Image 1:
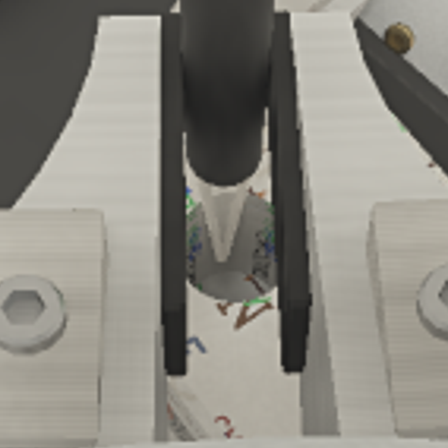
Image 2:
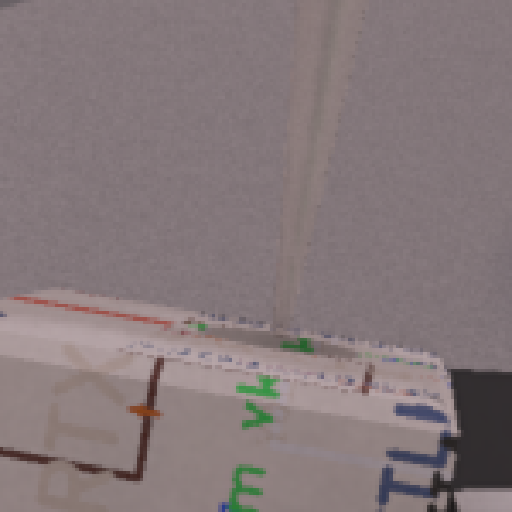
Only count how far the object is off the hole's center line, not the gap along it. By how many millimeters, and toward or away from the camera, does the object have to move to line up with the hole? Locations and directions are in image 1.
1 mm away from the camera.
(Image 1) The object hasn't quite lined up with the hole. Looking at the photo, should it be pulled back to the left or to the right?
It should be pulled back to the right.
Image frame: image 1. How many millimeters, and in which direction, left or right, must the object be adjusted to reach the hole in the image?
1 mm, right
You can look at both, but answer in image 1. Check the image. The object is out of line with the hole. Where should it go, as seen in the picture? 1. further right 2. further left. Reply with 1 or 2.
1
